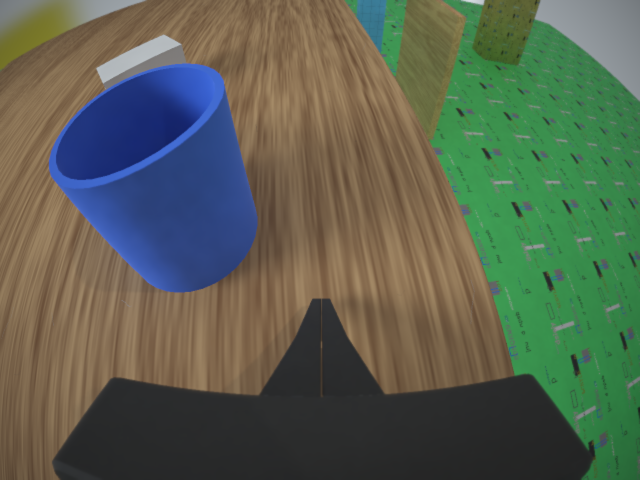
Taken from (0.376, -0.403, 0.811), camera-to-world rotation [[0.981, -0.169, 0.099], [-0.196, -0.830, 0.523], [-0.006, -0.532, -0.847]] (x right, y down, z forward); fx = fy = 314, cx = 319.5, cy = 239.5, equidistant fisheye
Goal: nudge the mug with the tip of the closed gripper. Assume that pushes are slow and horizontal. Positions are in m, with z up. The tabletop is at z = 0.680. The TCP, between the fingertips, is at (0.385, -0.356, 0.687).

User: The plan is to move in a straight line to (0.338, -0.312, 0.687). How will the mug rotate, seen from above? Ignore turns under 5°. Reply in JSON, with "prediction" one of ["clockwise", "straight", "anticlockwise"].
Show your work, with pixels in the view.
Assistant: The push goes from (321, 301) to (211, 234).
In the view, it goes mostly left.
The center of mass is at (163, 182). Projected to the push's height, it's at (181, 214).
The push's line passes through the center of mass.
Pushing left, through the center of mass, slides it with almost no turn.
Answer: {"prediction": "straight"}

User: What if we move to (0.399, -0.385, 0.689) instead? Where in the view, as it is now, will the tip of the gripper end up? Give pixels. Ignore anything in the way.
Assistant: (372, 358)

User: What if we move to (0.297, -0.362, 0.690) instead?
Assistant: (129, 339)
